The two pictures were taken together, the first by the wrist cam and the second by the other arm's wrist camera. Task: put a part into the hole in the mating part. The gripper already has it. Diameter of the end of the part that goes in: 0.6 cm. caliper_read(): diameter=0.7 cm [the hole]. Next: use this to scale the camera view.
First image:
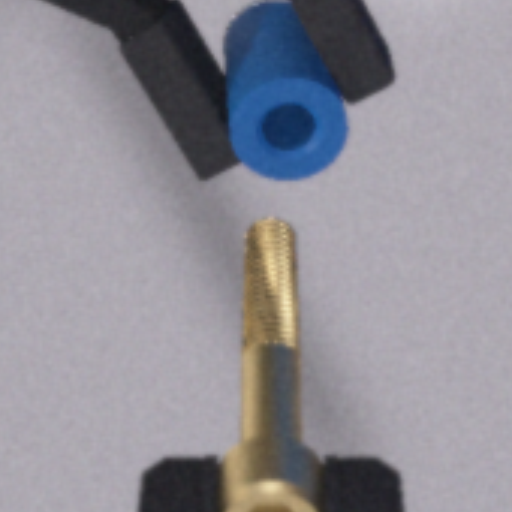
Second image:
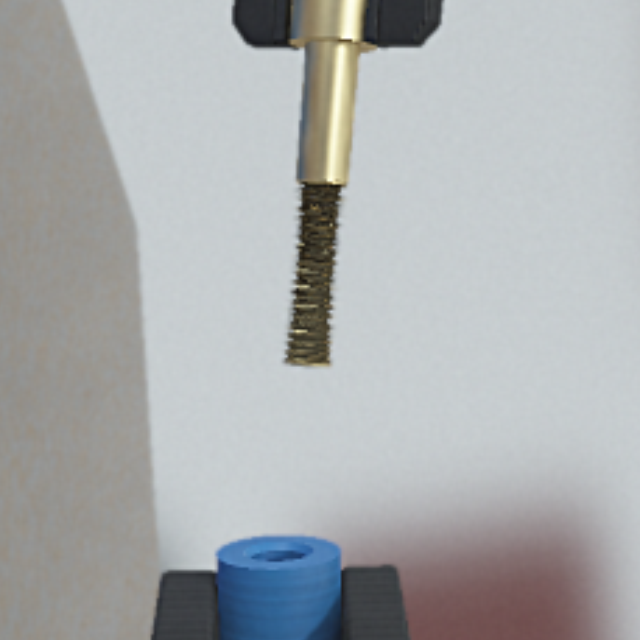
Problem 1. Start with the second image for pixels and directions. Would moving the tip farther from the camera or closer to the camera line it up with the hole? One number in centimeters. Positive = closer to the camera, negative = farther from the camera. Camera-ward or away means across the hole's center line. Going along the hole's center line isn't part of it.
-0.13
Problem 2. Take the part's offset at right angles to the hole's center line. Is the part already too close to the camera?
Yes
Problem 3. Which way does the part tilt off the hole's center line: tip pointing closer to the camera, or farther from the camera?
closer
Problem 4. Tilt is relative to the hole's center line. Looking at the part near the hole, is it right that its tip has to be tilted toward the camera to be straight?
No
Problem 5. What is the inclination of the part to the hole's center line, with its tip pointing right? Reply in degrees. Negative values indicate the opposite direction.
-6
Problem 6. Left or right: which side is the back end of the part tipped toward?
Right
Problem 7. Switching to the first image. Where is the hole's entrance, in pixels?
x=289, y=131
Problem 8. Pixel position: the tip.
x=271, y=236
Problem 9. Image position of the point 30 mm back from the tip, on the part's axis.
x=271, y=446
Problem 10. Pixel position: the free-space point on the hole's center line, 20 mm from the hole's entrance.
x=304, y=218
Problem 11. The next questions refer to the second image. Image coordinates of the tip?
x=307, y=365
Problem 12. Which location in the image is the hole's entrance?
x=278, y=551
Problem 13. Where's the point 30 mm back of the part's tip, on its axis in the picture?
x=330, y=74
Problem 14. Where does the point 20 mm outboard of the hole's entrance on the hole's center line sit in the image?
x=273, y=384
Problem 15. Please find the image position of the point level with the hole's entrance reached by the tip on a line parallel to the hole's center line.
x=310, y=553
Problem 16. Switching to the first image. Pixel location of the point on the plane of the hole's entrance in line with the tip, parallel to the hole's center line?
x=258, y=137
